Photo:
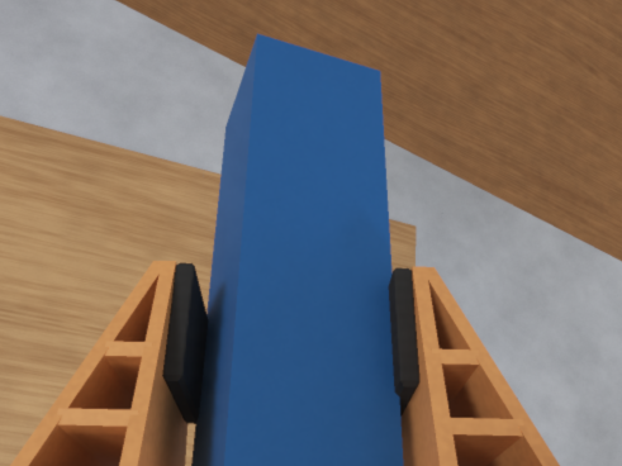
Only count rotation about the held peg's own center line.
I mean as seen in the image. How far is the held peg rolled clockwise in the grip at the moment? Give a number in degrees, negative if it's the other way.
18.2
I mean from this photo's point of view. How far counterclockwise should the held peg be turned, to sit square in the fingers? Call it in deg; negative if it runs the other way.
18.2
